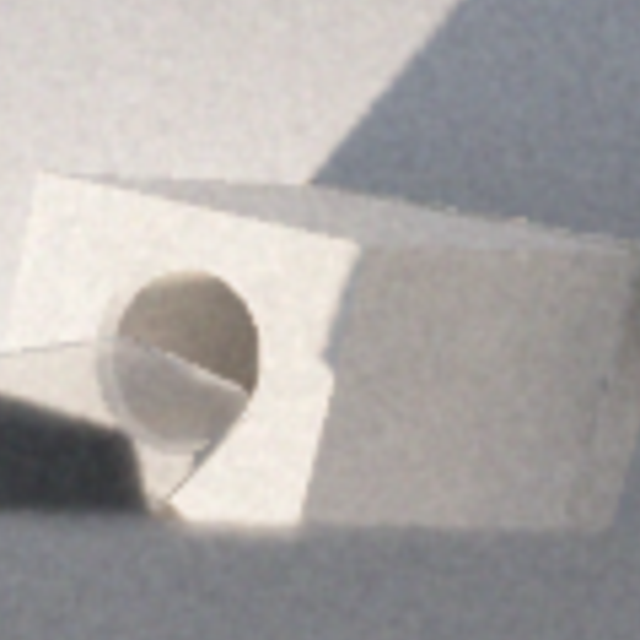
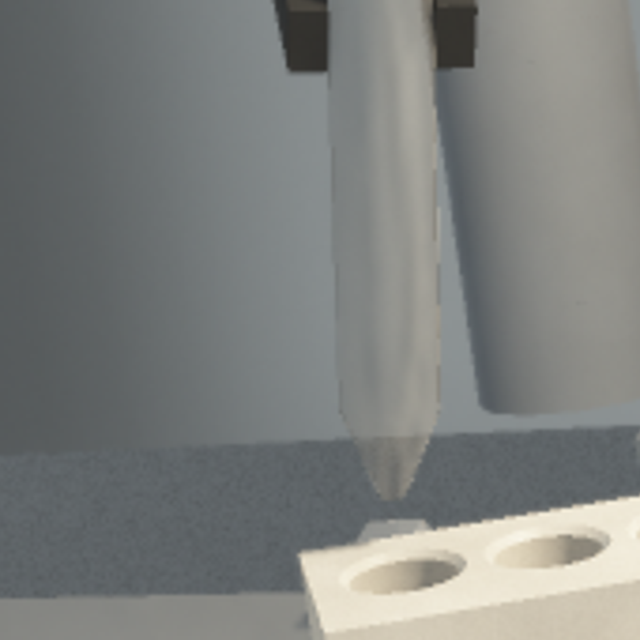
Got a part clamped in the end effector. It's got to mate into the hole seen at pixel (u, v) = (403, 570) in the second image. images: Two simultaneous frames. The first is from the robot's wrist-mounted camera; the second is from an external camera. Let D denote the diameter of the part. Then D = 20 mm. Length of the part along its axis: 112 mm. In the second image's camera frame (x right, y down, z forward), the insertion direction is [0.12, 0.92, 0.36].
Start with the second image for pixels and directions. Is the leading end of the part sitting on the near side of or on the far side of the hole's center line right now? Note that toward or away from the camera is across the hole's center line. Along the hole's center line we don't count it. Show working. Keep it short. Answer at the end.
The second image: tip at [392, 496], hole at [403, 570]
The first image: tip at [231, 405], hole at [175, 356]
Let g be the gap along the axis, d the offset away from the second image's camera, and s the offset to the right in the second image
s ≈ 0.0 mm
In the second image it looks 14.9 mm out along the axis: 0.94 g + 0.33 d = 14.9
In the first image it looks -5.9 mm out along the axis: 0.62 g - 0.74 d + 0.28 s = -5.9
Solving: g = 10.1 mm, d = 16.4 mm
=> Far side
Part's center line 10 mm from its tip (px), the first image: [170, 416]
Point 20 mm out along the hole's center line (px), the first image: [63, 358]
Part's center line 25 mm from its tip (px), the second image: [389, 373]
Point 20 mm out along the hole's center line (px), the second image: [389, 472]
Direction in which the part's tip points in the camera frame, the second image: [0.01, 0.93, 0.36]
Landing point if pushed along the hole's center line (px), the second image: [399, 543]
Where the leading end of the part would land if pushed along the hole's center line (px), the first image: [288, 403]
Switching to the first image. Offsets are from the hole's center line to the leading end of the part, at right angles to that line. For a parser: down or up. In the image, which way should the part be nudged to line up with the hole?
up
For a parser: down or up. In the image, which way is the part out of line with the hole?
down
